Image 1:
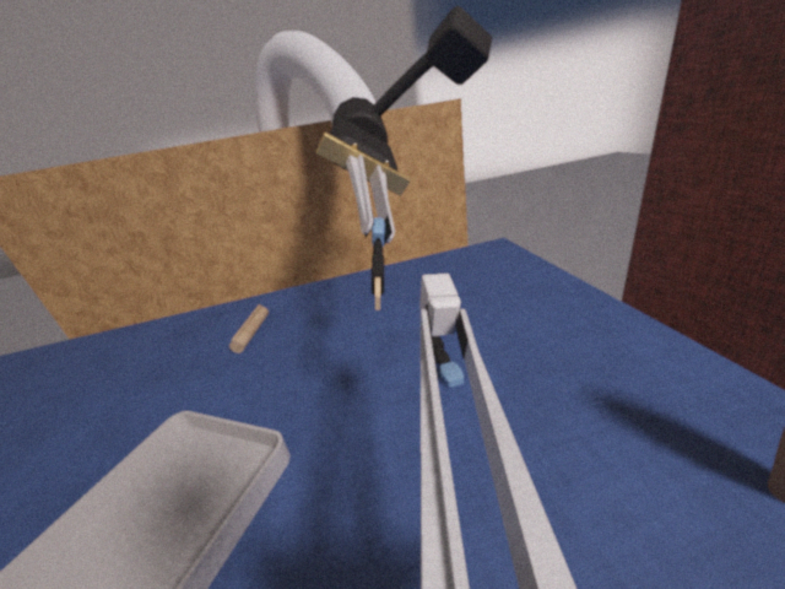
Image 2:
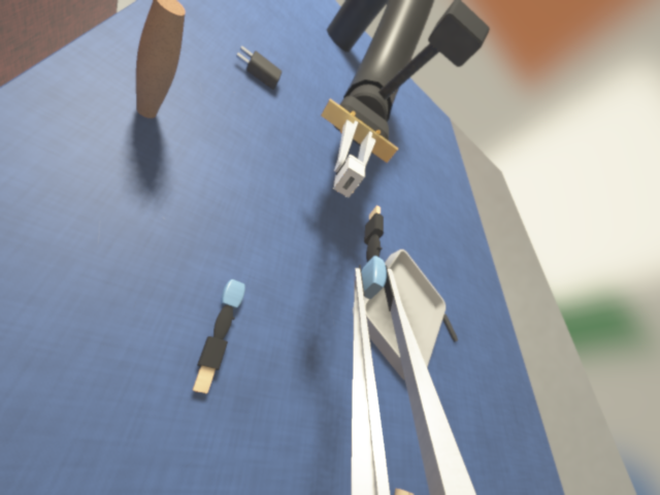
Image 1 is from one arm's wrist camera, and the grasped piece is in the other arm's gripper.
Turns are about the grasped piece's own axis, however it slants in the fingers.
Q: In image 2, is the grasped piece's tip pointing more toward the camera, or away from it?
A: Away
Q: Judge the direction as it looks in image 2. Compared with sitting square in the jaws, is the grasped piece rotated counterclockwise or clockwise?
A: Clockwise
